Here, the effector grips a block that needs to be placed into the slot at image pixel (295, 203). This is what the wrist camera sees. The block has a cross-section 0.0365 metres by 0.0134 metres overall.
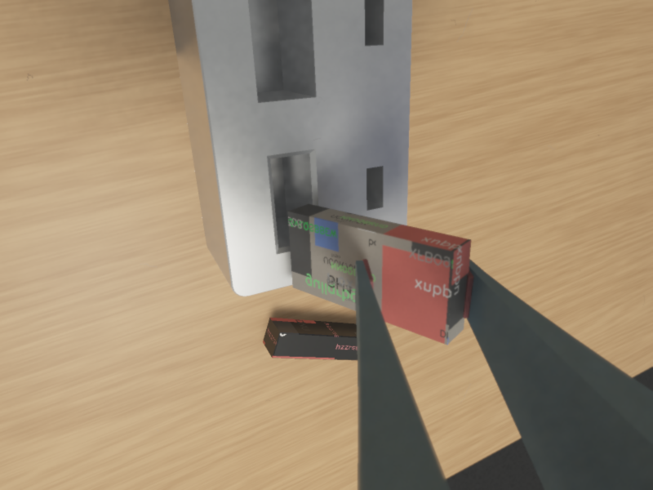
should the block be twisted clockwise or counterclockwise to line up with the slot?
counterclockwise

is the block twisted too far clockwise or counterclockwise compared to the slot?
clockwise

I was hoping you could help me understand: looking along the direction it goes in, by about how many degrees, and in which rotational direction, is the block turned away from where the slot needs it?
2° clockwise

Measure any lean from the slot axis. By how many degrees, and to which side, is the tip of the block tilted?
25° to the left

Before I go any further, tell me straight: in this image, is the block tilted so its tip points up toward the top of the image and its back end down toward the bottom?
No

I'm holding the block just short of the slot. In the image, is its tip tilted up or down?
Down

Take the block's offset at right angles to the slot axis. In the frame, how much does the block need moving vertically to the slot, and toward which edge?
19.4 mm, toward the top edge

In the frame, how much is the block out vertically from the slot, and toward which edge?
19.4 mm, toward the bottom edge
